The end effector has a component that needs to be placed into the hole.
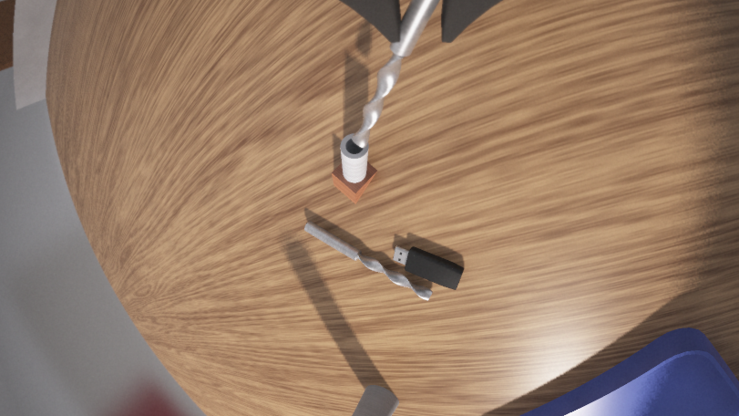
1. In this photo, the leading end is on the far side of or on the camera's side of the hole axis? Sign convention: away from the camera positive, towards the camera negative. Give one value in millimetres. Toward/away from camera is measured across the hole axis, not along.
0.1
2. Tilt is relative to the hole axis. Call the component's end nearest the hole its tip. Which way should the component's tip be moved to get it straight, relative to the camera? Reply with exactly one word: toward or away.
away
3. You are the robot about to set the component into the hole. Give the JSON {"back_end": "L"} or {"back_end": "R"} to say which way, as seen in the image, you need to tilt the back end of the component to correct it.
{"back_end": "L"}
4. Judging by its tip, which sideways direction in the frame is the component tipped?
Left
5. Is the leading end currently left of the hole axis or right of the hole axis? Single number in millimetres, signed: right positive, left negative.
1.4
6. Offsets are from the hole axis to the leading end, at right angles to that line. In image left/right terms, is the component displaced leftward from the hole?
No
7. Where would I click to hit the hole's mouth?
(354, 145)
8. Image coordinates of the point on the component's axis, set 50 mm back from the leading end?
(413, 23)
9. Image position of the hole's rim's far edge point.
(354, 137)
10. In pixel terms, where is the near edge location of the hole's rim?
(354, 154)
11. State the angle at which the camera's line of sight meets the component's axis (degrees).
40.6 degrees
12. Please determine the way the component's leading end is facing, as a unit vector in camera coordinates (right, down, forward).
[-0.40, 0.37, 0.84]
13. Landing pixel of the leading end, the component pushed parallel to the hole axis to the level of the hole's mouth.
(358, 145)
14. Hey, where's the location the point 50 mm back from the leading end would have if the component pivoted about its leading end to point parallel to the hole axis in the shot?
(364, 42)
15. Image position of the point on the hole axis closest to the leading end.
(354, 142)
